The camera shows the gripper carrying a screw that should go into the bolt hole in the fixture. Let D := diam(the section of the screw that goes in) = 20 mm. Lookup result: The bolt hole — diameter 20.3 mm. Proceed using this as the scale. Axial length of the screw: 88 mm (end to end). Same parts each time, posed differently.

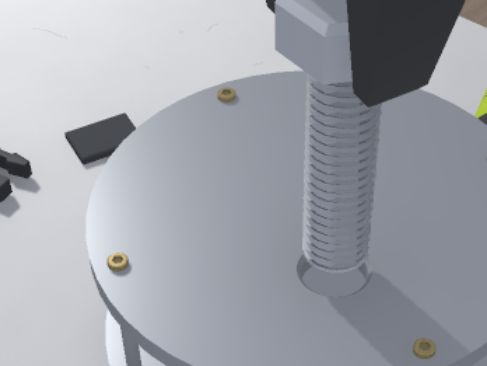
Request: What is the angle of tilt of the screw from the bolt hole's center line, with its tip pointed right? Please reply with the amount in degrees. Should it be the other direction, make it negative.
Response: 0.0
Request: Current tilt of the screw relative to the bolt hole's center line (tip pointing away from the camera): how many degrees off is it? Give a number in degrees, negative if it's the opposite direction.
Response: 0.0
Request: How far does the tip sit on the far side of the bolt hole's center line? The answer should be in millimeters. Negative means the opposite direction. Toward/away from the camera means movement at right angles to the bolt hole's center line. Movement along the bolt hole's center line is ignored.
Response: 0
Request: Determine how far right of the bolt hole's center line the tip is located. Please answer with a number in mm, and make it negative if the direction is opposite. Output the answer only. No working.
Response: 0
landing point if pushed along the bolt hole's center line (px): [334, 269]

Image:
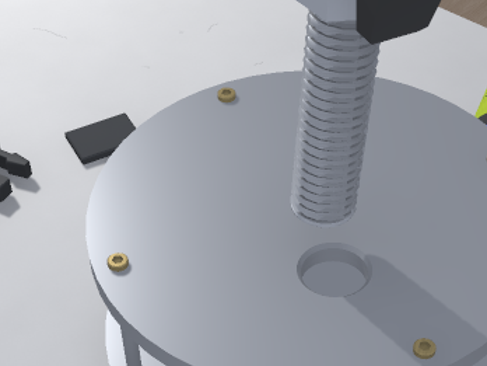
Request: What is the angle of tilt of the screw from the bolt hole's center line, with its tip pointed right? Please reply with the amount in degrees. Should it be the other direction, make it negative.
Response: -3.5
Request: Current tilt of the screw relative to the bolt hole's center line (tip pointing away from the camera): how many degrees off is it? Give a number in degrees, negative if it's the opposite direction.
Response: -2.4
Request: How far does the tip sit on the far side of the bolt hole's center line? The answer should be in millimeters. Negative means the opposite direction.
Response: 12
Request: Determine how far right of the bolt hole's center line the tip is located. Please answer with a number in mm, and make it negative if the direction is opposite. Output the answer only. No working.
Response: -4
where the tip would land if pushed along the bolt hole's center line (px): [321, 239]
